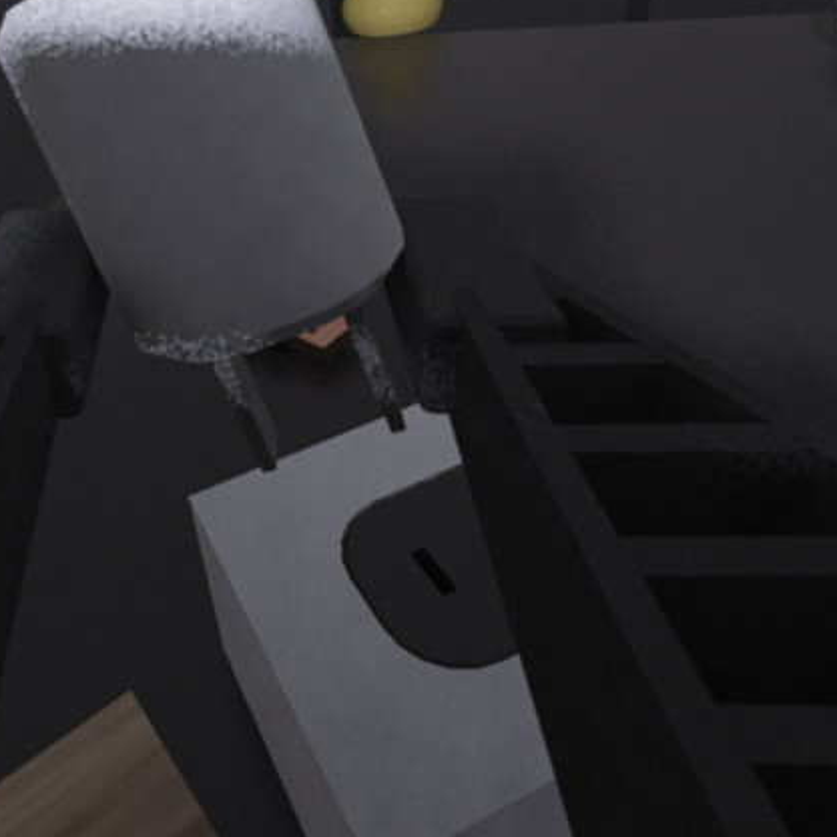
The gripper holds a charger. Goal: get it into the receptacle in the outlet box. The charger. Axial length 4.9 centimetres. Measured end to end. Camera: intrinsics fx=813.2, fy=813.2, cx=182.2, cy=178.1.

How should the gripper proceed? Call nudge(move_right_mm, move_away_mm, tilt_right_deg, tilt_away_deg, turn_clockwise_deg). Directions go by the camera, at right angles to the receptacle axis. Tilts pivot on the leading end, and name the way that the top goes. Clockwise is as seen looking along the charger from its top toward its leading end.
nudge(14.2, 11.9, 15, -7, -22)
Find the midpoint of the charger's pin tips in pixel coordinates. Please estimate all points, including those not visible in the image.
(332, 435)
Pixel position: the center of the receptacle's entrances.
(478, 549)
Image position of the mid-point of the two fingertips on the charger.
(243, 243)
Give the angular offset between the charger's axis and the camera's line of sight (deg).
58°
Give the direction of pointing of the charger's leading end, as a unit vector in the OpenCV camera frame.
[0.39, 0.89, 0.21]
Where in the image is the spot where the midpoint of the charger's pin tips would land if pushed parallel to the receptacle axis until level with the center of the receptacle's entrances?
(358, 635)
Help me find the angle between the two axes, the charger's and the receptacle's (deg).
16°
